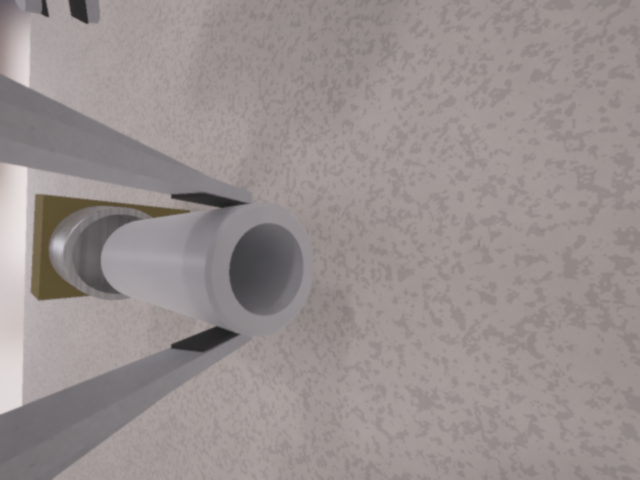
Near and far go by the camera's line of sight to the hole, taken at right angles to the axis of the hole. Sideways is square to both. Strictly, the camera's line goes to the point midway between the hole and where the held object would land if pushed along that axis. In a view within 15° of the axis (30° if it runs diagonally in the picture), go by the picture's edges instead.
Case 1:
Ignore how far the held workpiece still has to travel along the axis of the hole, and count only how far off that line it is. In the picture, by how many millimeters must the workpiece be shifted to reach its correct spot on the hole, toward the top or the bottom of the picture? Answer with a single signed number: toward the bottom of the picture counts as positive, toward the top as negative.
+1.4 mm

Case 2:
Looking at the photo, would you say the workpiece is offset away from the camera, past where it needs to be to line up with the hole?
Yes

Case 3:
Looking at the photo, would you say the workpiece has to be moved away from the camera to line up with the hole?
No

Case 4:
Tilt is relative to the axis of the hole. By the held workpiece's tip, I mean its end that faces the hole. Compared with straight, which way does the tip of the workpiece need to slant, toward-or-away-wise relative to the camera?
Toward the camera

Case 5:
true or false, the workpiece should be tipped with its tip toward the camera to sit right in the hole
true

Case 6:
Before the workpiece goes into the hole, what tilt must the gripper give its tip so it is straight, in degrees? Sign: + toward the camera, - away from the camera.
+5°

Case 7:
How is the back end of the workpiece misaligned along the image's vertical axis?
Tilted up

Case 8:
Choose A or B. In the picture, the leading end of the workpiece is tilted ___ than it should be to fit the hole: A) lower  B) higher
A

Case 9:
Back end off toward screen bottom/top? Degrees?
Toward screen top, 4°
